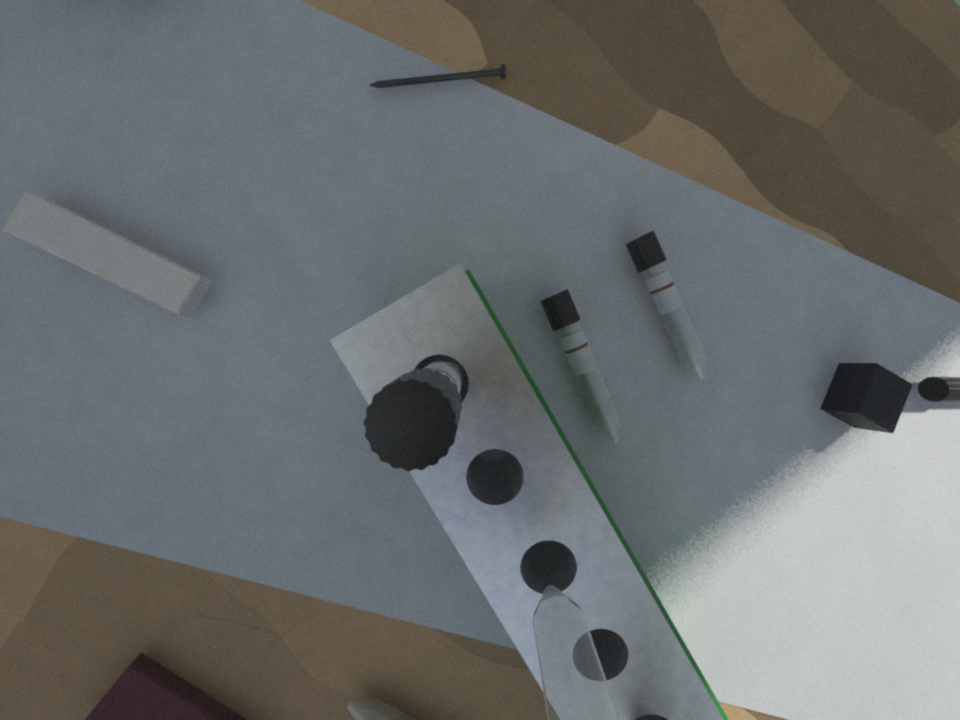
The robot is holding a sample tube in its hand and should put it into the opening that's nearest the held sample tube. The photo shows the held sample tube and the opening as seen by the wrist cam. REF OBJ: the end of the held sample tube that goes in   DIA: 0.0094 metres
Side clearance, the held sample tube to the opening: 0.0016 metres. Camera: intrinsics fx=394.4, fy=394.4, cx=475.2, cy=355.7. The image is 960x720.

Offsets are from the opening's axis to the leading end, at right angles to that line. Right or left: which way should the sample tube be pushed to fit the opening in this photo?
It should be pushed to the right.
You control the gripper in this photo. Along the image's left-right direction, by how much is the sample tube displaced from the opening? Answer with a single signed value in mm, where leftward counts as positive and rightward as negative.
+0.8 mm
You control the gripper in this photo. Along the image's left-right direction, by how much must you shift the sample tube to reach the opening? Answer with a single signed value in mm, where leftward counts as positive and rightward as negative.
-0.8 mm
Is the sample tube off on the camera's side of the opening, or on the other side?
the camera's side
